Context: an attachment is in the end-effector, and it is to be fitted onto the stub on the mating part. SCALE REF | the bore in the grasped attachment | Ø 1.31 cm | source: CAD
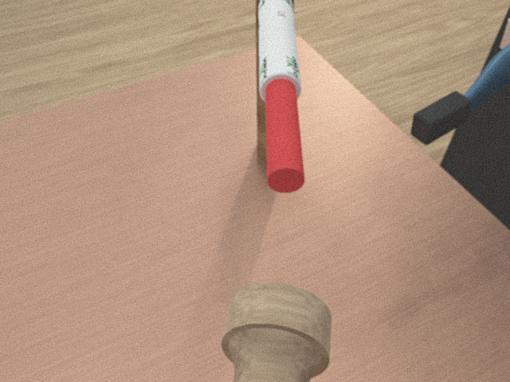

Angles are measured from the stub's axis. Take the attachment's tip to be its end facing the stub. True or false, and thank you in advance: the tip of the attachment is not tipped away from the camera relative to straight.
False

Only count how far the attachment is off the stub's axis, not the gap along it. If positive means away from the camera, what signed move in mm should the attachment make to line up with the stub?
+30 mm

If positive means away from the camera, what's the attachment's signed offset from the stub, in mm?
-30 mm

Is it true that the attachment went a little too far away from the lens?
No

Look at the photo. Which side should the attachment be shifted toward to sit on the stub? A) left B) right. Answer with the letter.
B

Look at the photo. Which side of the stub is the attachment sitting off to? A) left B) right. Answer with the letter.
A

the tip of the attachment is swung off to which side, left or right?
right

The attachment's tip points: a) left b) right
b
